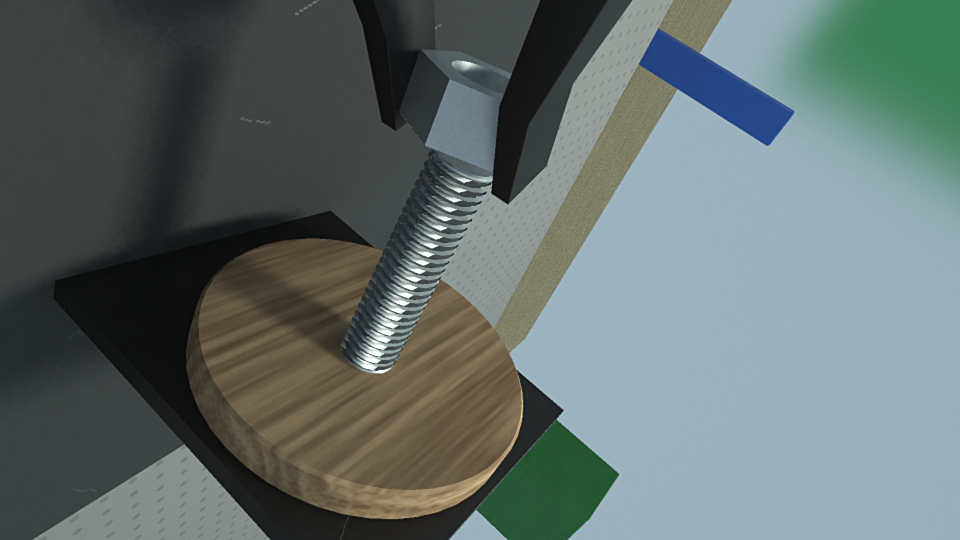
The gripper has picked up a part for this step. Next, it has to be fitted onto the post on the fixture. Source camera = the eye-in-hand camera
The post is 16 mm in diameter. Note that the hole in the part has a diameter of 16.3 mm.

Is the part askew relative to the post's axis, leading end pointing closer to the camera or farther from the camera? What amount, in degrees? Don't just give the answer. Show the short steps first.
If it were straight, the part would be seen about 70° from end-on
It's seen about 72° from end-on
Its back end leans 72 - 70 = 2° farther from the camera, so its leading end points closer to the camera
Answer: Closer, 2°
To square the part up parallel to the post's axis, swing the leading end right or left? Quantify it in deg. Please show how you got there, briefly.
Leading end at (464, 139)
10 mm back along its center line: (483, 95)
If it were straight, that would be at (485, 97)
The difference has a component of 3.3 px left
At about 4.98 px/mm, that's 3.3 / 4.98 = 0.7 mm
Its back end leans asin(0.7 / 10) = 4° that way, so its leading end points right
Answer: Left, 4°
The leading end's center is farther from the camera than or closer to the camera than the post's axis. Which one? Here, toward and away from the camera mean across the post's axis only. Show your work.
Leading end at (464, 139), post at (465, 157)
Gap along the axis ≈ 4.9 mm
Pushed straight on, it lands at (455, 159)
Its miss has a component of 6.4 px closer to the camera
Scale that way ≈ 1.73 px/mm
Offset = 6.4 / 1.73 = 3.7 mm
Answer: Closer
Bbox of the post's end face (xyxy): [435, 139, 495, 176]
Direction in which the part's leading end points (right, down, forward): [-0.37, 0.79, 0.49]
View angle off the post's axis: 69°
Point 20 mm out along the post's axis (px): (507, 74)
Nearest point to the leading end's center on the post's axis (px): (475, 138)
